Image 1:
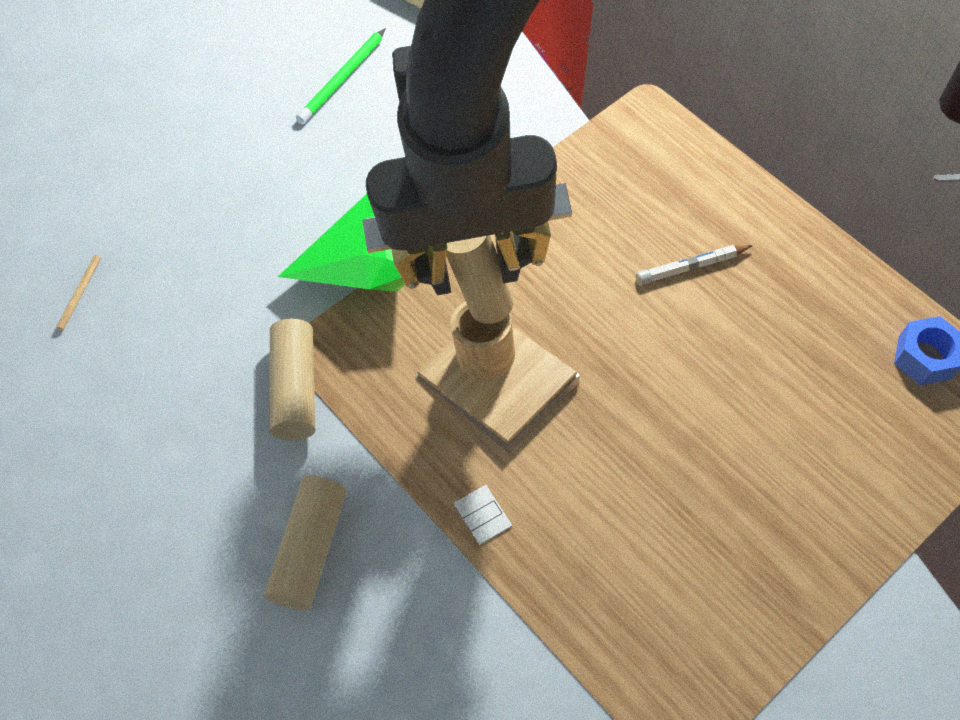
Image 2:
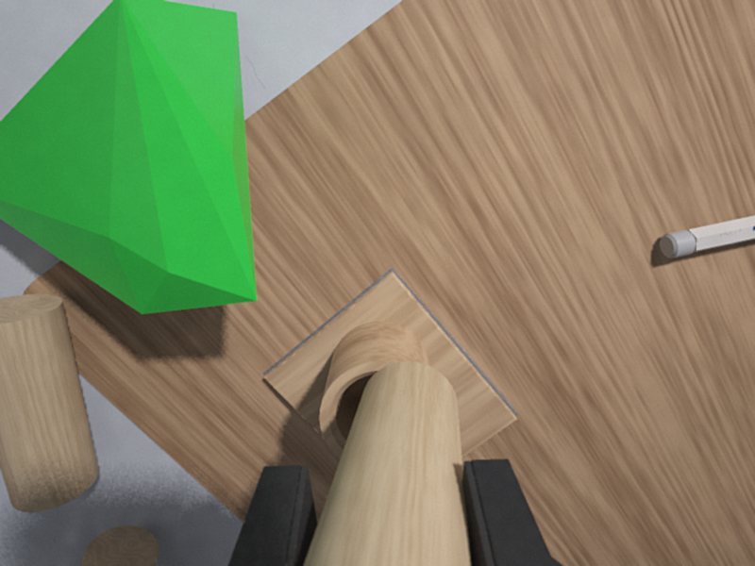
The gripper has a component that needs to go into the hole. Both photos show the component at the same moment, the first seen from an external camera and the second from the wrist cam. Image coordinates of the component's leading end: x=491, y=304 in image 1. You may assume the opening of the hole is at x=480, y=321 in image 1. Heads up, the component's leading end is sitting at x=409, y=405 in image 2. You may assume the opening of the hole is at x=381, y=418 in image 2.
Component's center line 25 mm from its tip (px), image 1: x=482, y=282
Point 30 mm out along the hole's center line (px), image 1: x=476, y=294
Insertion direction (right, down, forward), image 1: [0.09, 0.54, 0.84]
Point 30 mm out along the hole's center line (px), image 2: x=382, y=482
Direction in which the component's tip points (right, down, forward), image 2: [0.14, -0.24, 0.96]
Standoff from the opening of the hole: 5.7 mm
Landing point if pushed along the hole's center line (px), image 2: x=408, y=396
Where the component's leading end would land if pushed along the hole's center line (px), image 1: x=492, y=309
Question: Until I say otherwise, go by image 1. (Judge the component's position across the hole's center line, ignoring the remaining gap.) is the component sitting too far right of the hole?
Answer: yes
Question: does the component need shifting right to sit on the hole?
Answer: no
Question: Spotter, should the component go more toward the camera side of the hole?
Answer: Yes
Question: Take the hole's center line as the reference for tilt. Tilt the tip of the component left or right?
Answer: Left
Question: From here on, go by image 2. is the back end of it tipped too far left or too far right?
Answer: left
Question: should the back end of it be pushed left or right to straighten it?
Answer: right
